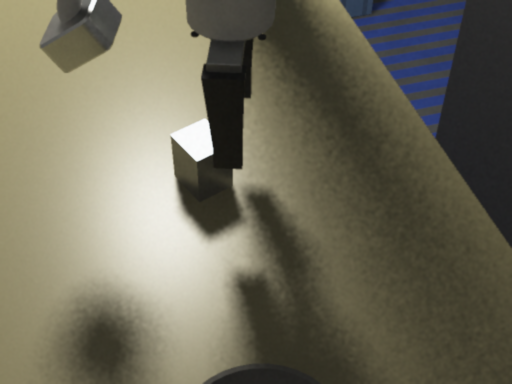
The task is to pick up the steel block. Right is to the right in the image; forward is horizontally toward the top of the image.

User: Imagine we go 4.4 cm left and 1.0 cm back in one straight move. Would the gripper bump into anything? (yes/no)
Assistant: no
